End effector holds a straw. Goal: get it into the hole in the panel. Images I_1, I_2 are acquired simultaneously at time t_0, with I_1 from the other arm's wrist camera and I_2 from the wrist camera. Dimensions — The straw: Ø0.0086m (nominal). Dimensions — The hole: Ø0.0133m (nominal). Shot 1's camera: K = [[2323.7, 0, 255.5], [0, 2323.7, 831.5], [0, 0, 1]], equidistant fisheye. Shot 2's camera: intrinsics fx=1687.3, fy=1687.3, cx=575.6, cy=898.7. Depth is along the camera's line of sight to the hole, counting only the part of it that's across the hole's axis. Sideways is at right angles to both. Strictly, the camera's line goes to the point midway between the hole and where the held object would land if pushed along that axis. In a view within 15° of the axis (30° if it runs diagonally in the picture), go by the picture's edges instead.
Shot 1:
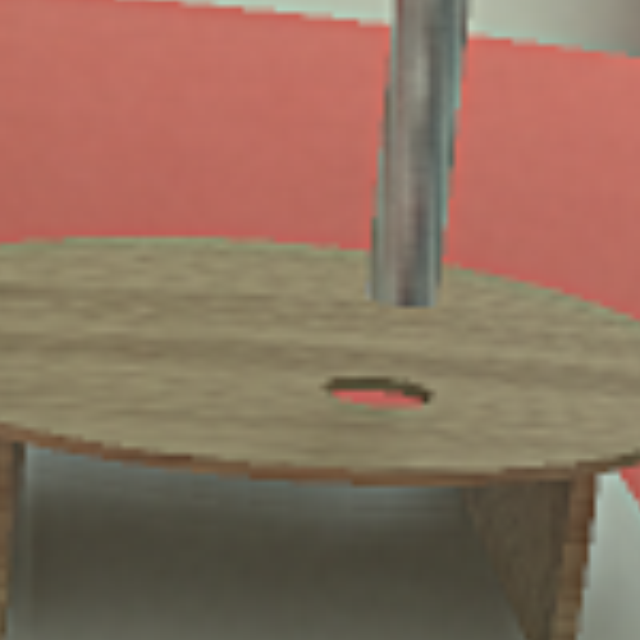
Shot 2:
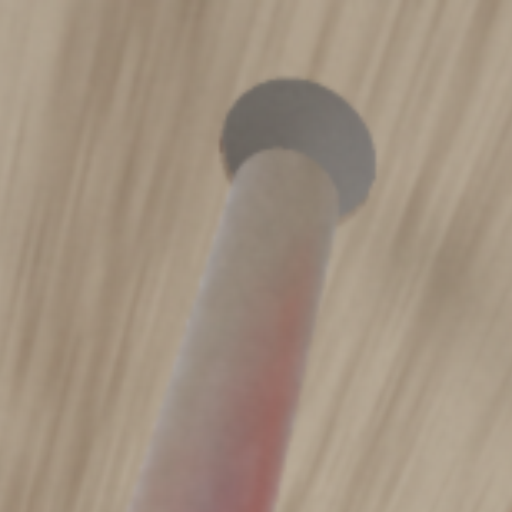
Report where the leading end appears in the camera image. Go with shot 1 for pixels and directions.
(401, 298)
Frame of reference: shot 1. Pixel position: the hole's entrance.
(378, 391)
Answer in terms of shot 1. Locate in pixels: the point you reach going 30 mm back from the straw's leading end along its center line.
(427, 47)
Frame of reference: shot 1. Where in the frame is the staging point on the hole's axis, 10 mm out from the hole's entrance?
(386, 310)
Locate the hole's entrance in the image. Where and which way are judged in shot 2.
(298, 158)
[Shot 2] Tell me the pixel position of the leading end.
(285, 202)
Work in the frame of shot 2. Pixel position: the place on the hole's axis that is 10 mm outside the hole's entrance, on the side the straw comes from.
(283, 212)
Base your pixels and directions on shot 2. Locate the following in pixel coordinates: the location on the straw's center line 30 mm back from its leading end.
(231, 406)
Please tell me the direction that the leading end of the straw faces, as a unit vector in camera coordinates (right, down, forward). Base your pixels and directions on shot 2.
[0.01, -0.74, 0.67]
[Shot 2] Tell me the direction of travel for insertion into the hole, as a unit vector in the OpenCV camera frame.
[0.01, -0.74, 0.67]
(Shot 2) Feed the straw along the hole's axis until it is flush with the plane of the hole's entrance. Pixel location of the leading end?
(302, 139)
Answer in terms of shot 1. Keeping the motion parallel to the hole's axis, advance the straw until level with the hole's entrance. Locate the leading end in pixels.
(391, 391)
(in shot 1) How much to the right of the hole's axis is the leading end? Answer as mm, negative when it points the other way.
1.6
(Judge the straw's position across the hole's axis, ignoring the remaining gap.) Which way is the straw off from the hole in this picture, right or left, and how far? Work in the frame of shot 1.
Right, 1.6 mm
